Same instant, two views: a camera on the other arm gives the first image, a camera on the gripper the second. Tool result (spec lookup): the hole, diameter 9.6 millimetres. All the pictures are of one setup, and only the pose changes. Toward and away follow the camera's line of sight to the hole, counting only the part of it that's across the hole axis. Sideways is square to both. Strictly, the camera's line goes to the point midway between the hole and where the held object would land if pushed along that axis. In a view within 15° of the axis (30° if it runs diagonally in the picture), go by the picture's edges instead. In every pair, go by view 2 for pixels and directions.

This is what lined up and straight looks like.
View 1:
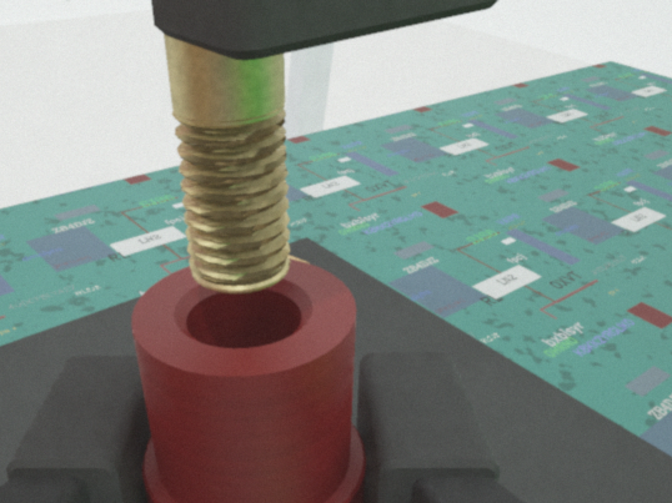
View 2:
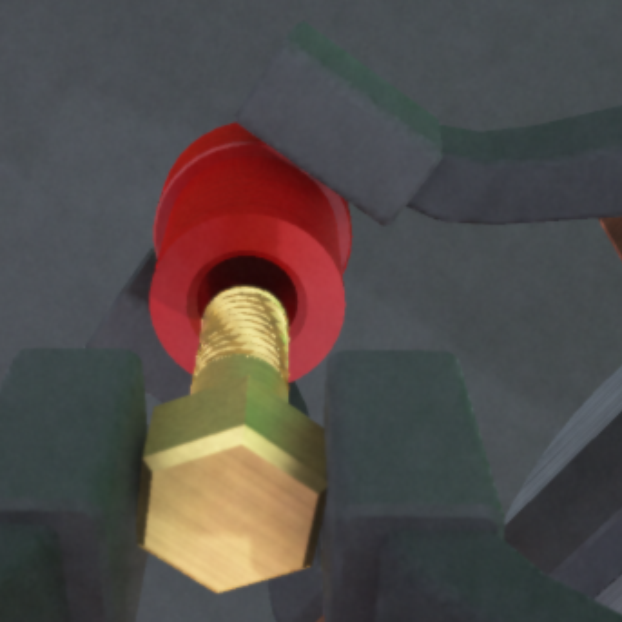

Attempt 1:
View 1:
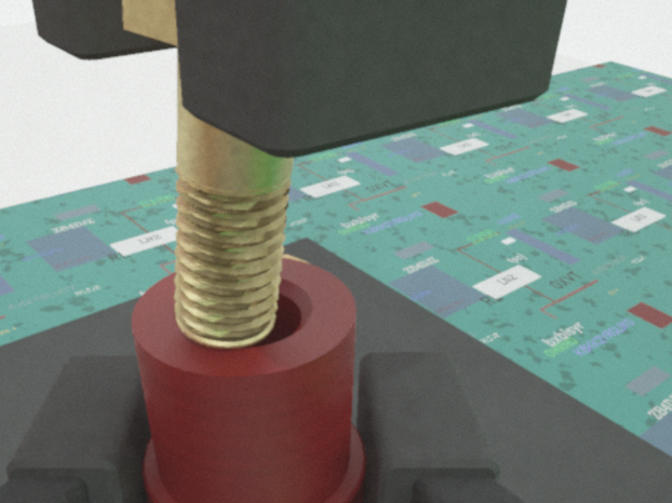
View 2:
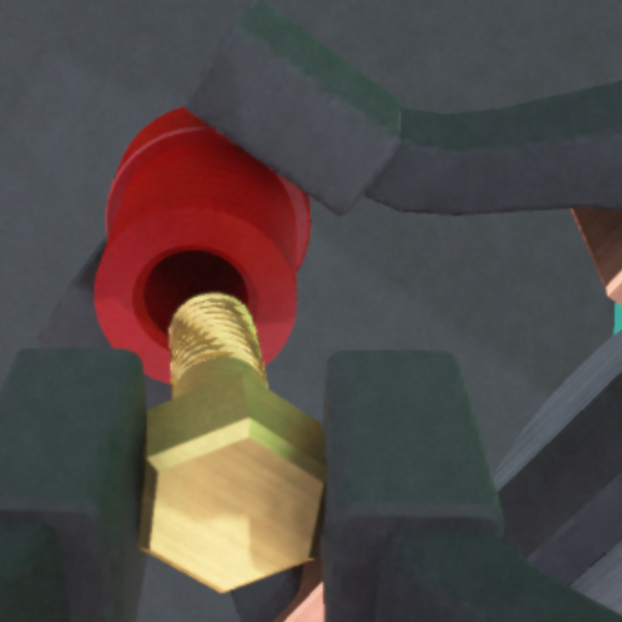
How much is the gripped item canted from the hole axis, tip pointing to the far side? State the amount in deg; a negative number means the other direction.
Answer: 5

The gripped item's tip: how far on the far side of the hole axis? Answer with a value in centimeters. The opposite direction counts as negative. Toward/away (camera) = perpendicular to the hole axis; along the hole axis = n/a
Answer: 0.2
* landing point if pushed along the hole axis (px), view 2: (212, 327)
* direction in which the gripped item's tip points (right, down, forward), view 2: [-0.07, -0.49, 0.87]

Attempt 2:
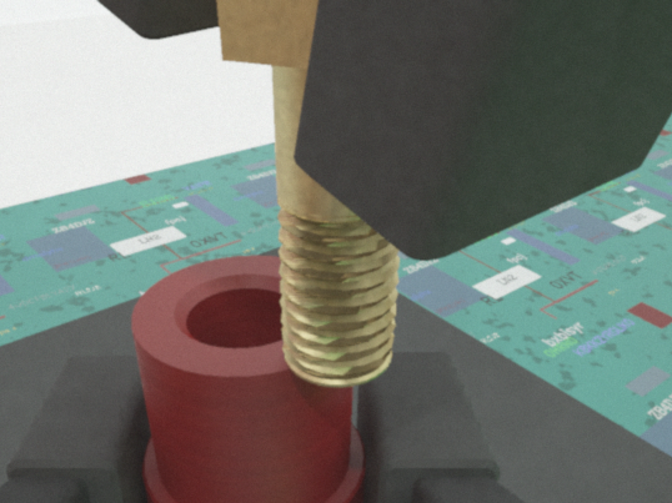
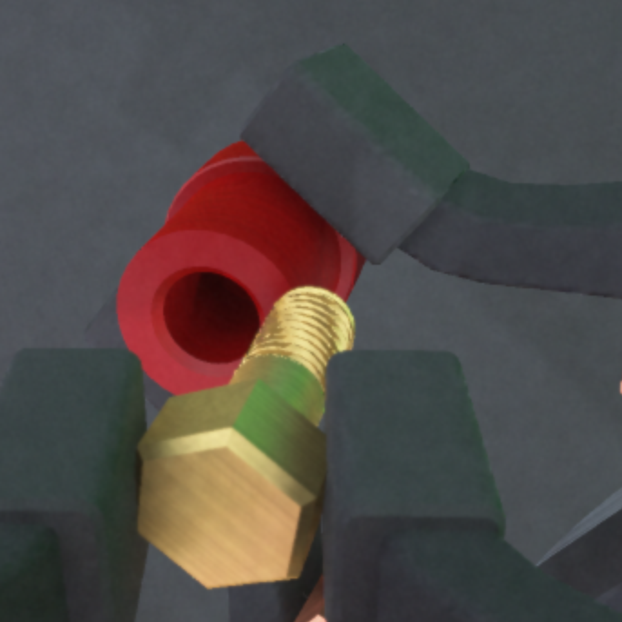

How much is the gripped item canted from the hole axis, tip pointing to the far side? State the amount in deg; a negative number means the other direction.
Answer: -1

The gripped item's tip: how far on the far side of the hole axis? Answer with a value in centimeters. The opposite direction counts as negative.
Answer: -0.6
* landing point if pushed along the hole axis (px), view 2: (314, 323)
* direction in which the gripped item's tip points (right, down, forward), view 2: [0.29, -0.52, 0.80]

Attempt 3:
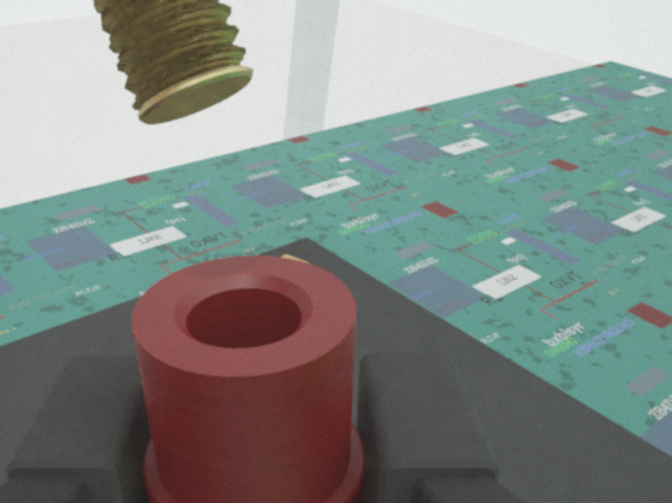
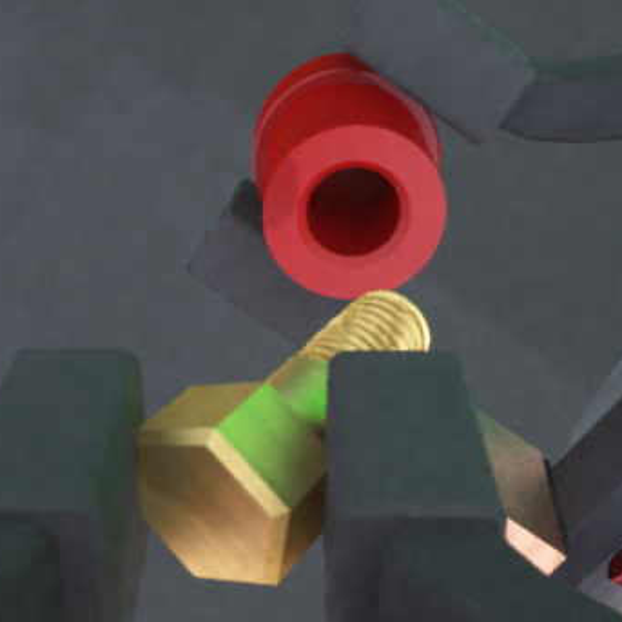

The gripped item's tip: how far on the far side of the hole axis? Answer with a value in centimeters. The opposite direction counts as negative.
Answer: 0.4
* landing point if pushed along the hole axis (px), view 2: (375, 249)
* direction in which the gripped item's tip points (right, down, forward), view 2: [0.55, -0.49, 0.68]

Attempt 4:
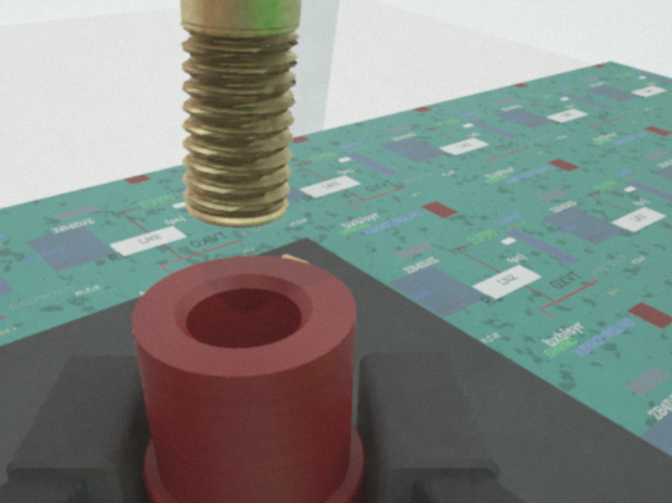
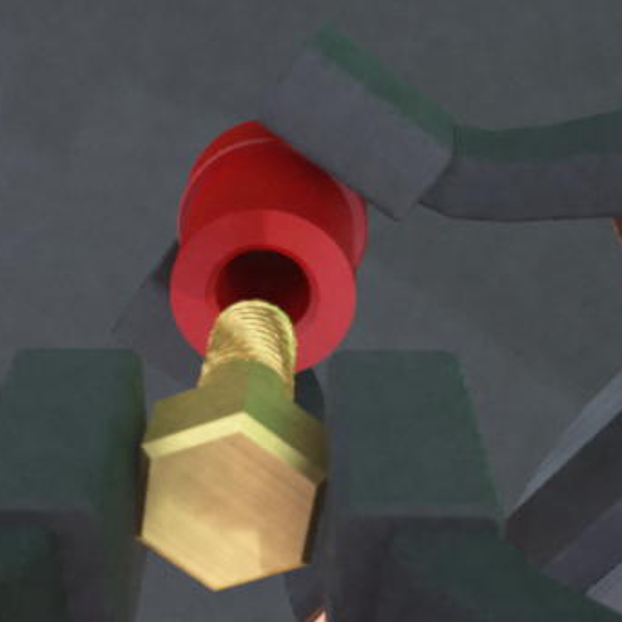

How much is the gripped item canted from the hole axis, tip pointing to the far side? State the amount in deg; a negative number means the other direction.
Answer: 5

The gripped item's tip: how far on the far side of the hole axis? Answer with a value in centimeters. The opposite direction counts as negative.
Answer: 0.0
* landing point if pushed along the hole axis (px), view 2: (259, 296)
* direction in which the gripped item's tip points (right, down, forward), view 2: [0.08, -0.46, 0.89]
